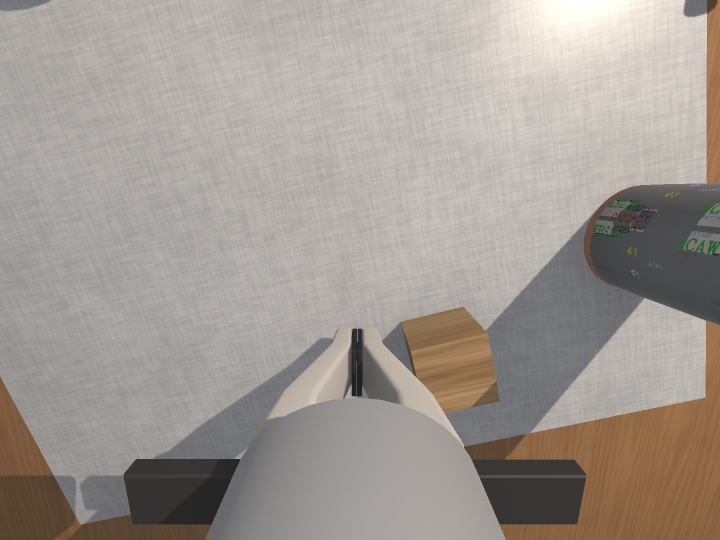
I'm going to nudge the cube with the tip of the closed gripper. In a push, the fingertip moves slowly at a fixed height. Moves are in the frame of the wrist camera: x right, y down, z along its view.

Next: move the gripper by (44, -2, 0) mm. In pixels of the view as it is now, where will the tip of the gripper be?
(443, 345)

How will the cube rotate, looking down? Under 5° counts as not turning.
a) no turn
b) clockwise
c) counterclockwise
b

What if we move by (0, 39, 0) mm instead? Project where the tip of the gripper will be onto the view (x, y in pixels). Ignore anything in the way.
(357, 424)

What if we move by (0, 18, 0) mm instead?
(357, 384)

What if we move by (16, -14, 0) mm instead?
(387, 321)

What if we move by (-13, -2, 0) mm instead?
(331, 345)

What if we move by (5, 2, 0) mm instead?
(367, 351)
